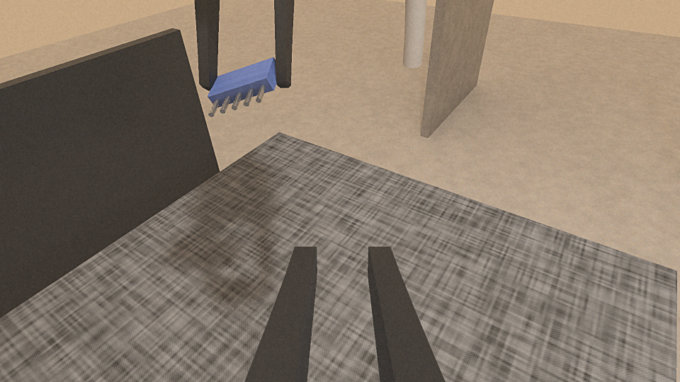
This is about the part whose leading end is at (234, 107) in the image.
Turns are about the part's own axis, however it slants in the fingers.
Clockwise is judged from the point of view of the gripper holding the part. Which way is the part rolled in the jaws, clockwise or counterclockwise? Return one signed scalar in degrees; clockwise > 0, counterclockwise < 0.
+16

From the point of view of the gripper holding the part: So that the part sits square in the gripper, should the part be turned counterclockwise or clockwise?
counterclockwise

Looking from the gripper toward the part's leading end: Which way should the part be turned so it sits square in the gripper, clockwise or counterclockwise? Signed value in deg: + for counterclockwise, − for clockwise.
+16
